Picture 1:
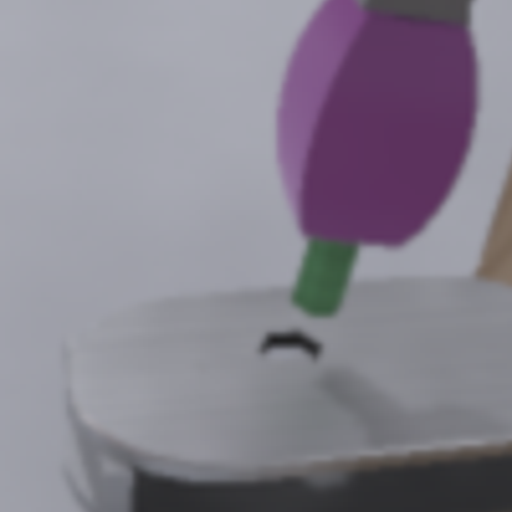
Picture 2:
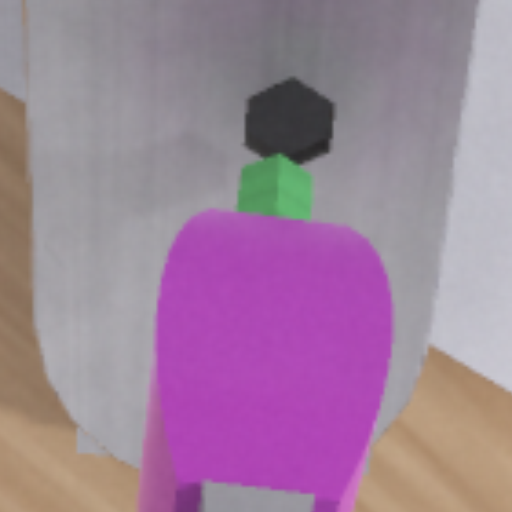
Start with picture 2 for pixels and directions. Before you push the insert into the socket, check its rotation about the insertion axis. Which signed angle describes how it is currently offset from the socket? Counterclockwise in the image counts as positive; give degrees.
-4°

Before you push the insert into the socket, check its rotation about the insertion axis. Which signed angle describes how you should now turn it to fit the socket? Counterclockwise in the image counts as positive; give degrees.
+4°

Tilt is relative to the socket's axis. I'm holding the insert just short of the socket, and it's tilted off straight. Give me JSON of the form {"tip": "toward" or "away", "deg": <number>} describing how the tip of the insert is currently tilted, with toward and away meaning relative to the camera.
{"tip": "toward", "deg": 10}

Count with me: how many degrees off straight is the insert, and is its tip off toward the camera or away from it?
10 degrees, toward the camera.

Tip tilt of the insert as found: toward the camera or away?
As found, the tip is tilted 10° toward the camera.

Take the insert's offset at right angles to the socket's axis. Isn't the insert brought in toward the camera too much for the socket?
No

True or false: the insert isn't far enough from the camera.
False

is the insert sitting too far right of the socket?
no

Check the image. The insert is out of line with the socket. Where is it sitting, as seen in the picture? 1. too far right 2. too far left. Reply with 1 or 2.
2

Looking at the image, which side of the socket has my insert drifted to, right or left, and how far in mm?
Left, 1 mm
